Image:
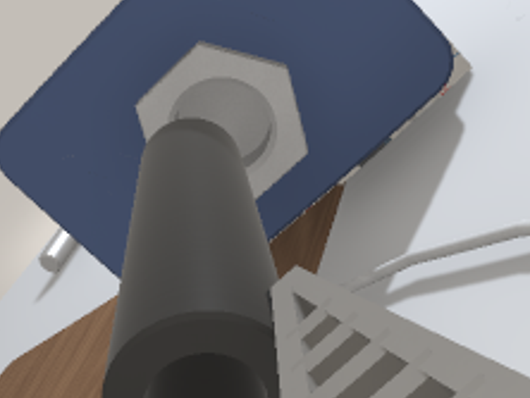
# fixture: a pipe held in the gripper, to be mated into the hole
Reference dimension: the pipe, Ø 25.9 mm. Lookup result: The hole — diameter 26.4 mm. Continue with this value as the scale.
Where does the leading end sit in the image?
(191, 167)
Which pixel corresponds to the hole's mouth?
(222, 130)
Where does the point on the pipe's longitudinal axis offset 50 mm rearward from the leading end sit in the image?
(195, 233)
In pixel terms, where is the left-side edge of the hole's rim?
(174, 121)
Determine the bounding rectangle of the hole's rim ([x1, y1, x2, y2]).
[173, 83, 270, 175]
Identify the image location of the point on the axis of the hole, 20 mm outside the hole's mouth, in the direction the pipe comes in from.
(218, 156)
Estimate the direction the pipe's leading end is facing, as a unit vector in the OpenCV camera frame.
[0.03, -0.23, 0.97]
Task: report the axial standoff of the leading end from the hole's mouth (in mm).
16.0 mm
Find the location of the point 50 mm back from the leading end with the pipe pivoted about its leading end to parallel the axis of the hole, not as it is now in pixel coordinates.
(170, 258)
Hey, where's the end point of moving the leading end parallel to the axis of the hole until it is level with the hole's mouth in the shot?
(196, 146)
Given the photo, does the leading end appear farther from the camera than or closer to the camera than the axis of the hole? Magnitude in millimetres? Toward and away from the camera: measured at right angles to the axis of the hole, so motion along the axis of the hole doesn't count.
Farther, 5.9 mm
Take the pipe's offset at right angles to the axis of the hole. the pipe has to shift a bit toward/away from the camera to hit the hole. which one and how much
toward, 5.9 mm
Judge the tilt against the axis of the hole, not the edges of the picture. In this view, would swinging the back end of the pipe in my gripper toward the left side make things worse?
No
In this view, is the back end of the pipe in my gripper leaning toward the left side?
No
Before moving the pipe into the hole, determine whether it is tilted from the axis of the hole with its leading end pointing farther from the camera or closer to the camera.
Farther
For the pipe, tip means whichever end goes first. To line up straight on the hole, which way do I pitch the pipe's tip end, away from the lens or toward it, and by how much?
Toward the lens, 7.1°
